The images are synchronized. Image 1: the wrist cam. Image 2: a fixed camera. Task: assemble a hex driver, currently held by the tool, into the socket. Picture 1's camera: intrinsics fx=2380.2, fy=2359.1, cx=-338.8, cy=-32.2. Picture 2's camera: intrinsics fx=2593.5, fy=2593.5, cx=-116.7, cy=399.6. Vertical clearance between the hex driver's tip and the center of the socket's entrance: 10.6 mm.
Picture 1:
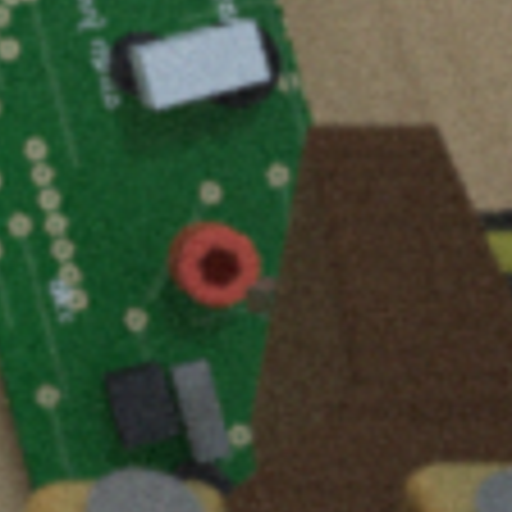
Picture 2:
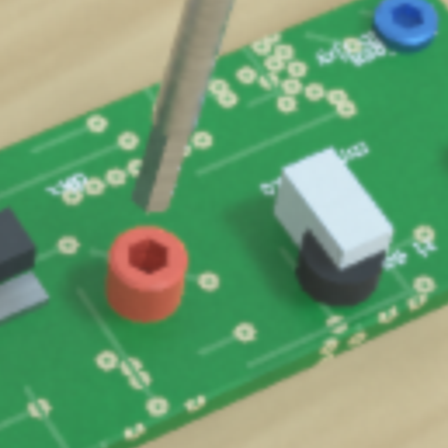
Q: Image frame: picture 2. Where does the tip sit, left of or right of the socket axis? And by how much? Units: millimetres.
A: left, 1 mm
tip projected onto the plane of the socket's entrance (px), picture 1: [235, 281]
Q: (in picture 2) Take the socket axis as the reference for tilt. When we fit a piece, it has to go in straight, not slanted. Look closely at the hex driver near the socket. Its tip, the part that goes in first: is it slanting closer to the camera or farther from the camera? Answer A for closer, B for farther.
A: A
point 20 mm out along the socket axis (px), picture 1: [275, 301]
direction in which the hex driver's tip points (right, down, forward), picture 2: [-0.10, 0.56, 0.82]
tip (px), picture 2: [150, 198]
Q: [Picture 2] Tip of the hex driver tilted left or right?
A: Left
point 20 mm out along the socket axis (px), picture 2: [170, 114]
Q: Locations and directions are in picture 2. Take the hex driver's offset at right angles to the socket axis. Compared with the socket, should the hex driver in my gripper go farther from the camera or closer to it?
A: It should go farther from the camera.
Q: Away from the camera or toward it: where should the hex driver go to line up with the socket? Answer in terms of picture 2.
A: Away from it
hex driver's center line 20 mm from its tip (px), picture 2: [199, 35]
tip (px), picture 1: [264, 299]
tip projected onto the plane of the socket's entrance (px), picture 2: [140, 270]
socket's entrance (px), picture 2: [148, 255]
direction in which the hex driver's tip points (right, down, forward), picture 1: [0.05, 0.11, 0.99]
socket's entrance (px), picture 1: [219, 267]
